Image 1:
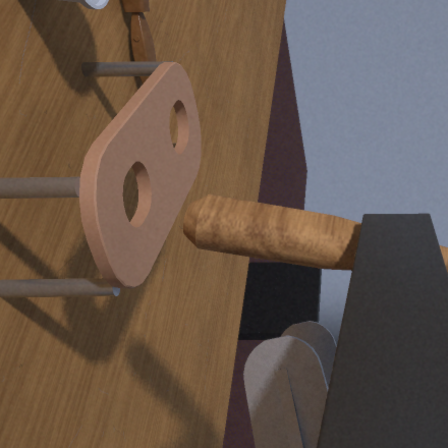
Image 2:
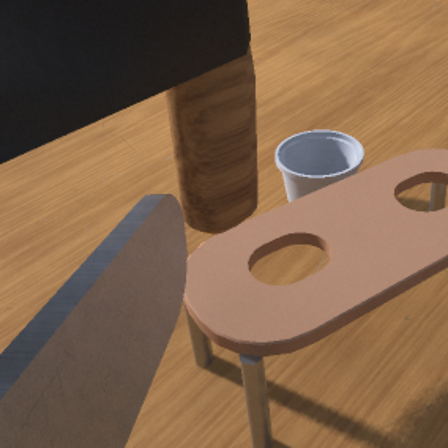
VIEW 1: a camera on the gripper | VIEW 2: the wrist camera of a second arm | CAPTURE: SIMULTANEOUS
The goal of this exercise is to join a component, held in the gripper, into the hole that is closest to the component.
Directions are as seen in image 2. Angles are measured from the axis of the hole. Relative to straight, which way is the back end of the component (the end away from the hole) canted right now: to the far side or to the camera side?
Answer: Camera side
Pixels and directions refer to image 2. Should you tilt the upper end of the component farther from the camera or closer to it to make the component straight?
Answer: farther
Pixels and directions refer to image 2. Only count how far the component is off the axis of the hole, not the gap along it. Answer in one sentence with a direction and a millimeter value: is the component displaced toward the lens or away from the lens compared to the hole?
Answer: It is displaced 5.5 mm toward the lens.
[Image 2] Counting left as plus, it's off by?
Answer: 14.4 mm
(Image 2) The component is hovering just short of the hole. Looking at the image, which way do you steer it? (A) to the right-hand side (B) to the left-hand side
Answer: A
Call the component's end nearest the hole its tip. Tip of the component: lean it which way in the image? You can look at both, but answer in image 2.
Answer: Right
